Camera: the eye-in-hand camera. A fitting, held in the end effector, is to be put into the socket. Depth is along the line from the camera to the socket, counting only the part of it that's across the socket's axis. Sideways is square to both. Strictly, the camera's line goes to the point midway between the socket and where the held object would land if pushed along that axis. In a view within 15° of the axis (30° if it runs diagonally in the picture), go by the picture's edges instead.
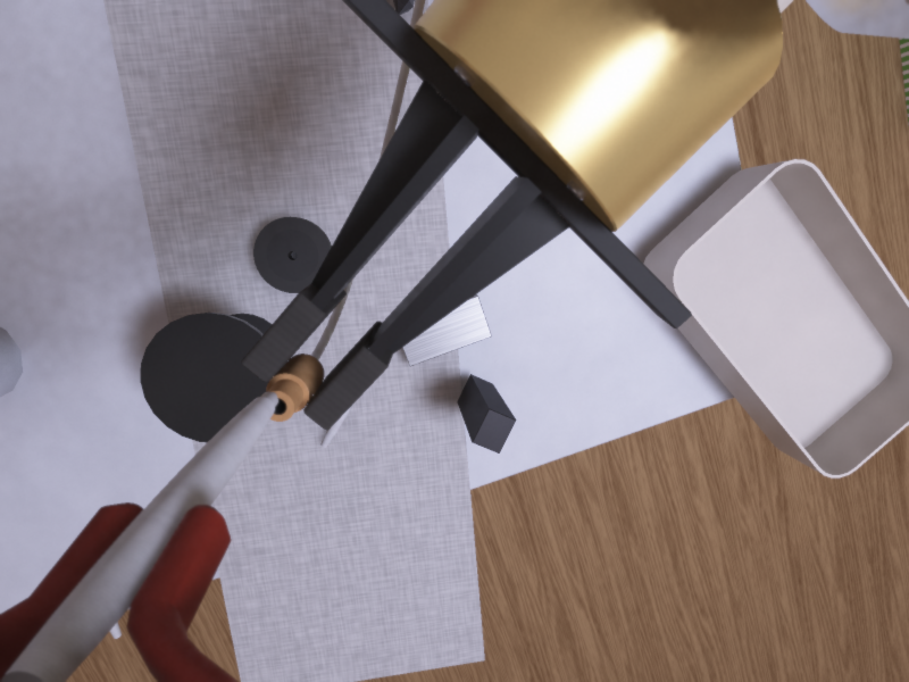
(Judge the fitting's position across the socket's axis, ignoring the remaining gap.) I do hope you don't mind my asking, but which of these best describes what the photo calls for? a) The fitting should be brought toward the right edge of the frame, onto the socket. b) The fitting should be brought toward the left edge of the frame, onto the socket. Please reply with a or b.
a

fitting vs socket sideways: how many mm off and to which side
3 mm, left

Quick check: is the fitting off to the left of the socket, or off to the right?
It's off to the left.

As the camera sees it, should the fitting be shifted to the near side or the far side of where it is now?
the far side

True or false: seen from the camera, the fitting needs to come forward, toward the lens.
False

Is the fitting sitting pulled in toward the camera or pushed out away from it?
Pulled in toward the camera, 2 mm.
